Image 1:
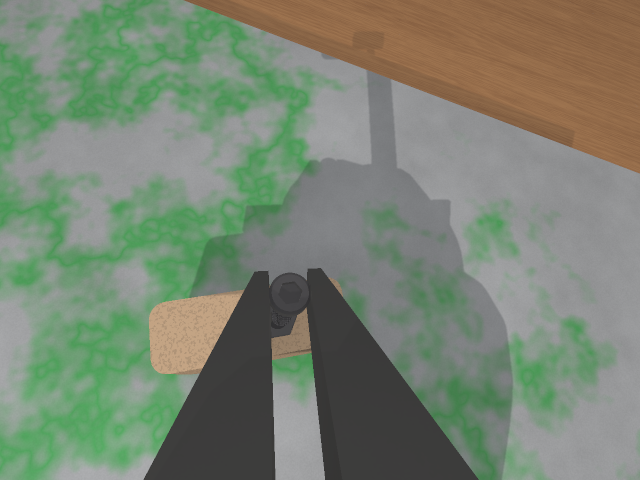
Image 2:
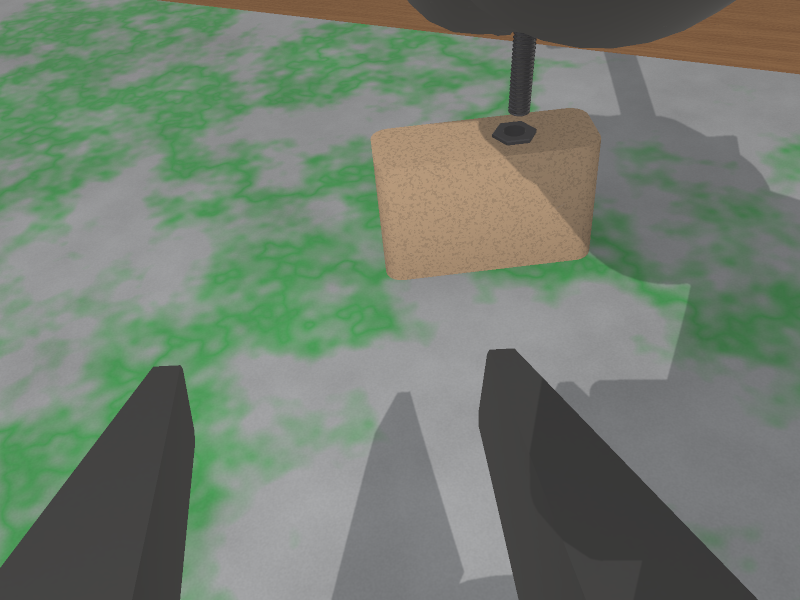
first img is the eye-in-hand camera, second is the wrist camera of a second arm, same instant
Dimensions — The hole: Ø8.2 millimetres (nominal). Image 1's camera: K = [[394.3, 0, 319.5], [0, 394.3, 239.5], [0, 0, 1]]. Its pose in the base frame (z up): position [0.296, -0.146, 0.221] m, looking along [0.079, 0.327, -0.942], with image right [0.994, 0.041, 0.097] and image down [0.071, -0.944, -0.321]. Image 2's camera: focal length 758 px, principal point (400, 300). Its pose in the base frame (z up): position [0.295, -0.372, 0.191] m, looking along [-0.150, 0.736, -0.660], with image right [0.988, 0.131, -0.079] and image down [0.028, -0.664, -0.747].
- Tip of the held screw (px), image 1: (281, 316)
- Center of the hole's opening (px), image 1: (277, 319)
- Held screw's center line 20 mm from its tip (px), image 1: (284, 308)
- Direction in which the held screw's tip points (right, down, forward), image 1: [-0.15, 0.32, 0.93]
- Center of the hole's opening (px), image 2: (514, 130)
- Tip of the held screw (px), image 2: (518, 111)
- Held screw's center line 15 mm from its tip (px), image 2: (522, 71)
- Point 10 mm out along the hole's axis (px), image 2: (515, 105)
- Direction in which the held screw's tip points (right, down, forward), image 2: [0.03, 0.75, 0.66]
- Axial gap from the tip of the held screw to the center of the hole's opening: 7.5 mm
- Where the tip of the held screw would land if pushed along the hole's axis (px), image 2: (518, 130)
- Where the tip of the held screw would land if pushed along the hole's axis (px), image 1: (281, 318)
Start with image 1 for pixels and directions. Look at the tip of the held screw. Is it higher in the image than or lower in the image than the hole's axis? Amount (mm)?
0.2 mm higher
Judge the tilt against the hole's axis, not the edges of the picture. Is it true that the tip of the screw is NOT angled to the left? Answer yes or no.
no
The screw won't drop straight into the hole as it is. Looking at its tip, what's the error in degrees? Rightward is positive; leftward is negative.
-3°
